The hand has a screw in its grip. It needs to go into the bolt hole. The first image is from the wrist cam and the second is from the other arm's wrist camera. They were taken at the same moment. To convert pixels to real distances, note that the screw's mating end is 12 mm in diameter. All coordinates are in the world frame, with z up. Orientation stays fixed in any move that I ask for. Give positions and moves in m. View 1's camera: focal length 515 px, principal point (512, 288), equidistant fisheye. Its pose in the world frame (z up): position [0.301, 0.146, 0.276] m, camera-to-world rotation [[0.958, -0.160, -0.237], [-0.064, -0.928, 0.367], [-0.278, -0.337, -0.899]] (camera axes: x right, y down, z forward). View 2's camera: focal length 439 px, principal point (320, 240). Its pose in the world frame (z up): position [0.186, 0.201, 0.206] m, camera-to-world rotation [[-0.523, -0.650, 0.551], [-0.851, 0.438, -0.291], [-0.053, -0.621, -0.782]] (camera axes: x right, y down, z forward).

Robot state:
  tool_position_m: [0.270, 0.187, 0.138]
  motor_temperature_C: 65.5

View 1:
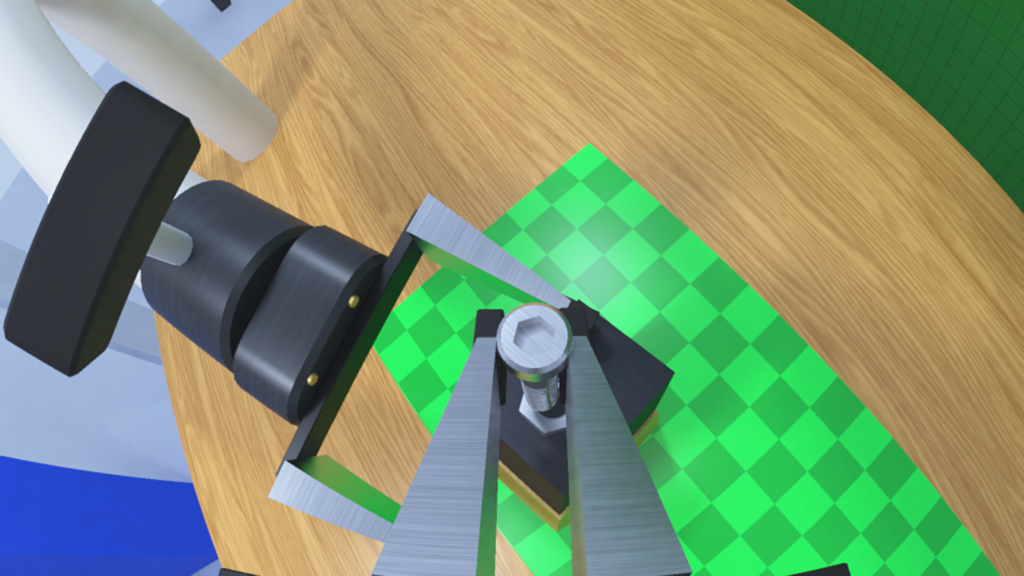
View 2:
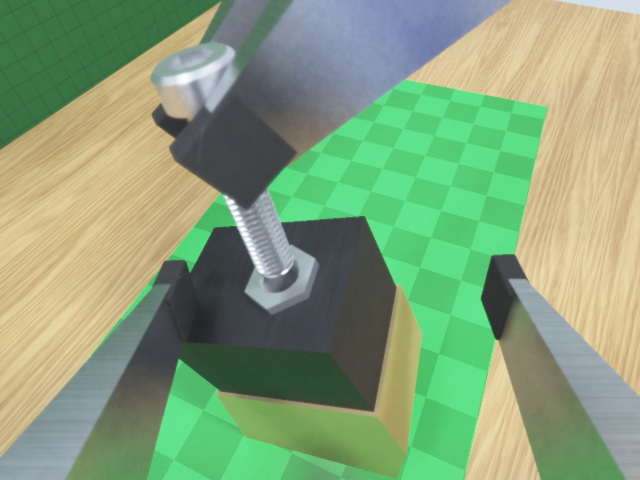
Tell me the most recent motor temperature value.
65.5 C
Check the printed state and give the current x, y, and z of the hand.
[0.270, 0.187, 0.138]
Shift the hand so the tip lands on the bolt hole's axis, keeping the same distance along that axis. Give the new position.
[0.274, 0.188, 0.137]
